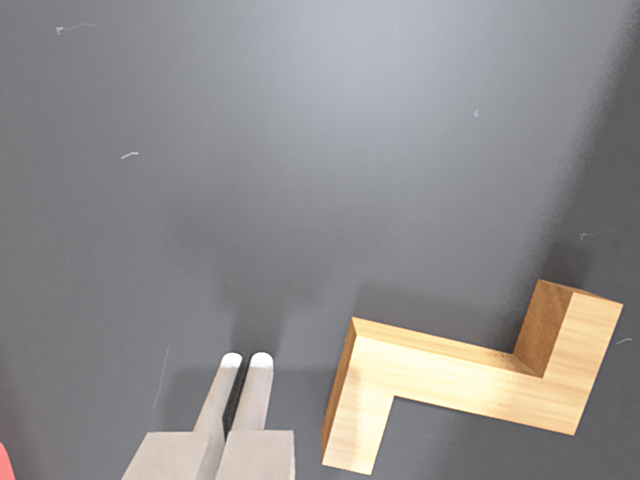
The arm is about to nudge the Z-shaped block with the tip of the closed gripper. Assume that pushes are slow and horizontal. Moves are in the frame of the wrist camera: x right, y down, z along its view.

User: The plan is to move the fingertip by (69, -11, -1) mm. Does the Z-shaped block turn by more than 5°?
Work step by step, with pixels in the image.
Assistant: The push goes from (248, 365) to (417, 340).
In the image, it goes mostly right.
The center of mass is at (457, 373). Projected to the push's height, it's at (454, 369).
The push's line passes above the center of mass.
Pushing right, above the center of mass, turns it clockwise.
Answer: Yes.

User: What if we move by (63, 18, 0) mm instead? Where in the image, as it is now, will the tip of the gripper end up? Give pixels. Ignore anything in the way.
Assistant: (401, 408)

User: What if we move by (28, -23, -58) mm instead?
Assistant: (312, 364)

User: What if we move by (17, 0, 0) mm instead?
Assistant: (289, 365)

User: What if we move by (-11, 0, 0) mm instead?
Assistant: (223, 365)
